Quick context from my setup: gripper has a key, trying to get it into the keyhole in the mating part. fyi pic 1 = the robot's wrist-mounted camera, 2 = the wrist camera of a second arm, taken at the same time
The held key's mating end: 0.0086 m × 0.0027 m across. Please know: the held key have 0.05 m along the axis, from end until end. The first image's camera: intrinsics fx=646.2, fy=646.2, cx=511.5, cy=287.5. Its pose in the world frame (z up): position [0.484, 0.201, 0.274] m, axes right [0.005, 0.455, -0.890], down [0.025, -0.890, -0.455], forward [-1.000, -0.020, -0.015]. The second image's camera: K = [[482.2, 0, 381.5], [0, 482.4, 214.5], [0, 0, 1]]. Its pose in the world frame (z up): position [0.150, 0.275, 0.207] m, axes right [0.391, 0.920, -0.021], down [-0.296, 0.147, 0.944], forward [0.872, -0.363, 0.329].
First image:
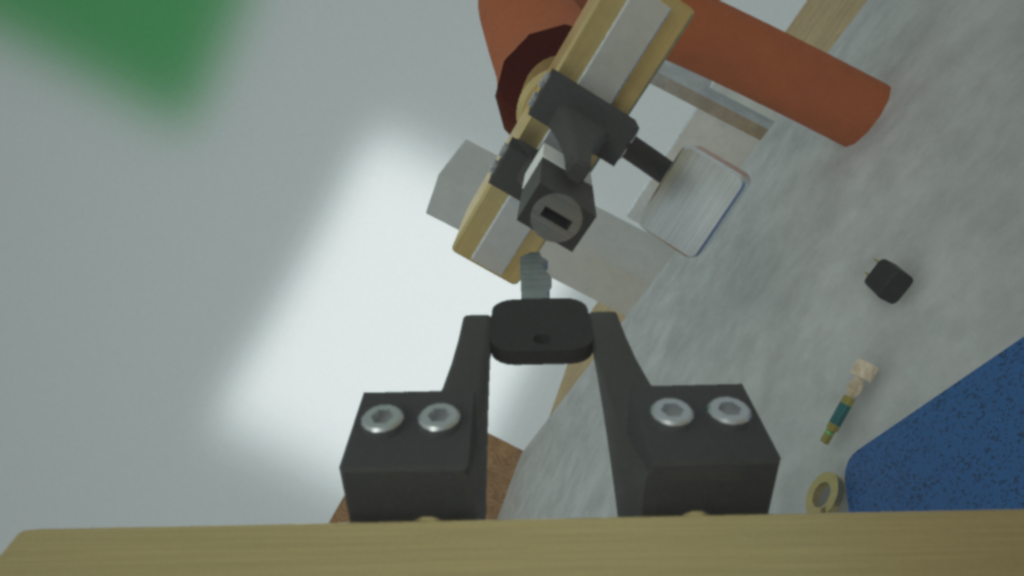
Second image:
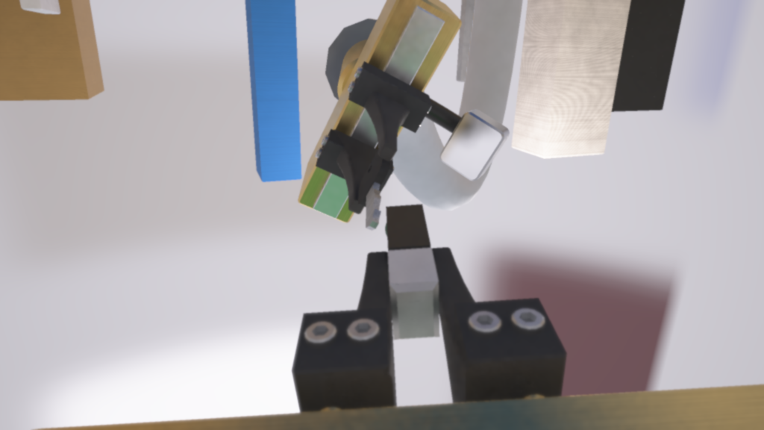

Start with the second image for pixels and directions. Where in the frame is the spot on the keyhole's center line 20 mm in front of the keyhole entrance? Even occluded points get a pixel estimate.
(402, 205)

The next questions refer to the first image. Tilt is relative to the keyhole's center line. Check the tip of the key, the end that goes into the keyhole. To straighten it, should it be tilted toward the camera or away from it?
Away from it

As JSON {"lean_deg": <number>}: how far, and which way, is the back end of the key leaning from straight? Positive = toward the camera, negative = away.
{"lean_deg": -2}

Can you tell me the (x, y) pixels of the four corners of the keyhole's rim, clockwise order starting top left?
(545, 205), (572, 221), (567, 230), (539, 214)

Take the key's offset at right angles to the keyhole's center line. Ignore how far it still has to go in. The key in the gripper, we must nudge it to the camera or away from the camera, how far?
To the camera, 9.9 mm.

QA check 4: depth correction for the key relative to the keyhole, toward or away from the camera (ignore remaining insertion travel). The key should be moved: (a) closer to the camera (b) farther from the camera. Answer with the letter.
a

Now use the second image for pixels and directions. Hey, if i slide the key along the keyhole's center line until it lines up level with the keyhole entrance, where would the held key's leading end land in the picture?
(373, 231)

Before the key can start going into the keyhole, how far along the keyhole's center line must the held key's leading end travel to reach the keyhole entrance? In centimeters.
0.48 cm

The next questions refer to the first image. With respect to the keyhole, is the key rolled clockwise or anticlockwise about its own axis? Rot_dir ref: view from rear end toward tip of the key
anticlockwise

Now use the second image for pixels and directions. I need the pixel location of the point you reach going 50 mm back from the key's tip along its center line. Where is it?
(373, 166)

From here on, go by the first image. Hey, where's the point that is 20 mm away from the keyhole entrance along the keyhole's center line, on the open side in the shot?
(555, 244)

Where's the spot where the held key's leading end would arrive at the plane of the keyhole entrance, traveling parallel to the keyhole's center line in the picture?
(535, 249)

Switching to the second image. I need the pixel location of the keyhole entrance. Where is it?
(405, 228)

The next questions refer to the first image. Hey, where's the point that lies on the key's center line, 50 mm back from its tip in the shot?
(542, 356)

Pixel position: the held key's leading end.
(535, 256)

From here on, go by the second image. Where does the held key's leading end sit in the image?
(374, 224)

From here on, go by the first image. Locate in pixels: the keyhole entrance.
(556, 218)

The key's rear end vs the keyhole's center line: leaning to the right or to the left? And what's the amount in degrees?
right, 4°

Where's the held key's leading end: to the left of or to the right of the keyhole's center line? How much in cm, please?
left, 0.53 cm

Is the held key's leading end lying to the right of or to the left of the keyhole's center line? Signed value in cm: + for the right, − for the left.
-0.53
